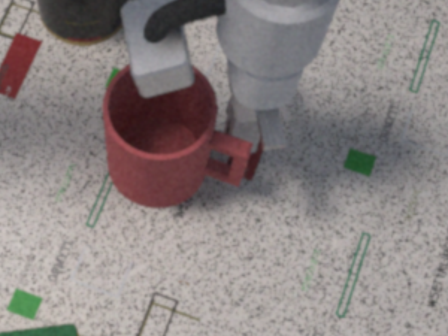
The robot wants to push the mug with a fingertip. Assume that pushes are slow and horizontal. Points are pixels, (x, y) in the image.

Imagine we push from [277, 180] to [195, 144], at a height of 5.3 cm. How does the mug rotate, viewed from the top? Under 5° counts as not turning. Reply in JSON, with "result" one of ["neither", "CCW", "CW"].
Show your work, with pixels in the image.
In the image, it goes mostly left.
The center of mass is at [166, 143]. Projected to the push's height, it's at [167, 130].
The push's line passes through the center of mass.
Pushing left, through the center of mass, slides it with almost no turn.
Answer: {"result": "neither"}
